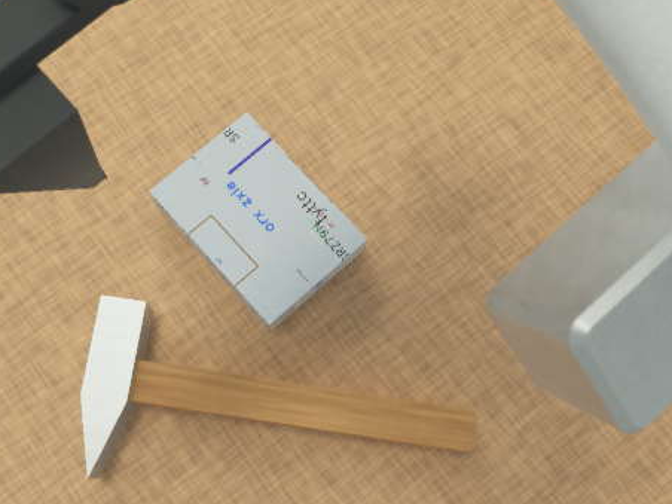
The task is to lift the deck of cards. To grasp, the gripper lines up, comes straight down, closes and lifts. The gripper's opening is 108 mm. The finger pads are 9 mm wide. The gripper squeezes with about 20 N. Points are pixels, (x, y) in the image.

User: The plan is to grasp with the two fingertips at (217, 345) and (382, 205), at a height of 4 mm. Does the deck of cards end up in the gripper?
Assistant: Yes.
